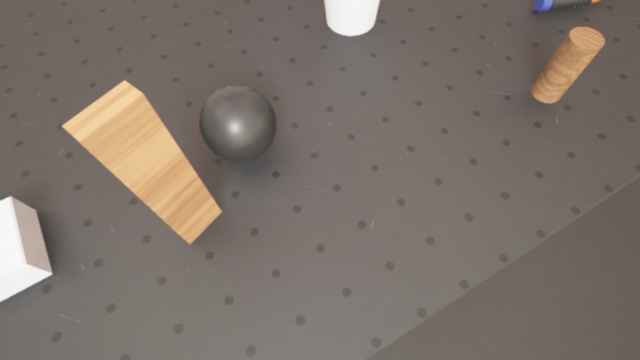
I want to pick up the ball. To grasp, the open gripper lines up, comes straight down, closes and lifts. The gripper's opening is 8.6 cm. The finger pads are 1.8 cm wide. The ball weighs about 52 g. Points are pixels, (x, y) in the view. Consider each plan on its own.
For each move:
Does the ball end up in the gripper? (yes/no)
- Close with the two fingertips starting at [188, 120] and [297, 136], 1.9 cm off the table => yes
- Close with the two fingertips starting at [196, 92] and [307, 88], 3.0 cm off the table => no
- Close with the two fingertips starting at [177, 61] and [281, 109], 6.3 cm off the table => no
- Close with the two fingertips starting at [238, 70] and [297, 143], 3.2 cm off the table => no
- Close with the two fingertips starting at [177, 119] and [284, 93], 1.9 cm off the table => no
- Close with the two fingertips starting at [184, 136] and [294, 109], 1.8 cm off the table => yes
